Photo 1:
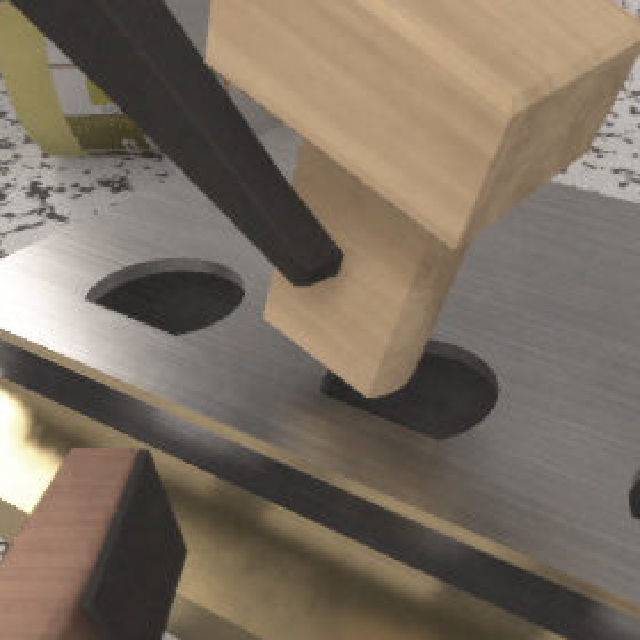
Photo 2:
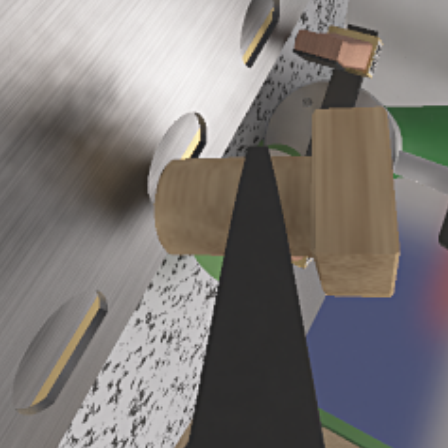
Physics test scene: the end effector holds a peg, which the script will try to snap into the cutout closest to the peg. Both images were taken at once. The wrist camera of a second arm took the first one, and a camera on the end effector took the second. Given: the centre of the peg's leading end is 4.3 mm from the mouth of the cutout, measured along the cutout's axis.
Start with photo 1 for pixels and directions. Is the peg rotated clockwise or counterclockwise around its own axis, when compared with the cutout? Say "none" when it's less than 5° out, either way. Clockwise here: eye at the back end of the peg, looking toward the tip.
none
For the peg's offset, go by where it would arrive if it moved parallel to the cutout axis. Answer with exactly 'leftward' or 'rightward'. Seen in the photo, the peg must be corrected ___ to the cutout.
rightward
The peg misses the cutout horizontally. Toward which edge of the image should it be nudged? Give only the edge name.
right
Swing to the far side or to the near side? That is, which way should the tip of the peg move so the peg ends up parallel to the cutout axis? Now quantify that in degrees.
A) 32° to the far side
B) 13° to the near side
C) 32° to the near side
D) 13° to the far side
B
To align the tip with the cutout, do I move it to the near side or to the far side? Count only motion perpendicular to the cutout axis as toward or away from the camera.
near side
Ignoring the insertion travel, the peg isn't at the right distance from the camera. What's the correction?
Bring it closer to the camera.
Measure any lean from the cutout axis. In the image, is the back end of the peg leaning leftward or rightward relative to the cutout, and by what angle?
Rightward, 18°
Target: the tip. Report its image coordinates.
[340, 342]
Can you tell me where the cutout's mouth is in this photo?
[409, 387]
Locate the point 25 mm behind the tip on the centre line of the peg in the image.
[383, 211]
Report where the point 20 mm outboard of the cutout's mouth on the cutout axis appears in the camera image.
[405, 268]
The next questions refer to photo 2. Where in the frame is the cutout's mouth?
[180, 160]
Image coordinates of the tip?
[170, 205]
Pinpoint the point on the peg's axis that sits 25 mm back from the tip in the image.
[264, 205]
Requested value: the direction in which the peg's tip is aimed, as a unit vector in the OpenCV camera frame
[-0.98, 0.05, 0.20]
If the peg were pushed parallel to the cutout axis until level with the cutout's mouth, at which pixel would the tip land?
[157, 200]
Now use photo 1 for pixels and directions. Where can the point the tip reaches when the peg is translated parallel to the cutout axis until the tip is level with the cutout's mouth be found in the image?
[343, 365]
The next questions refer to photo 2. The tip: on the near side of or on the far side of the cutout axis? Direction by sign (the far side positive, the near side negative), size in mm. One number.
-3
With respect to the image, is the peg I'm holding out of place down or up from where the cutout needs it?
down
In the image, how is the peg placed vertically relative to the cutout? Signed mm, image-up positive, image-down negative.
-12 mm
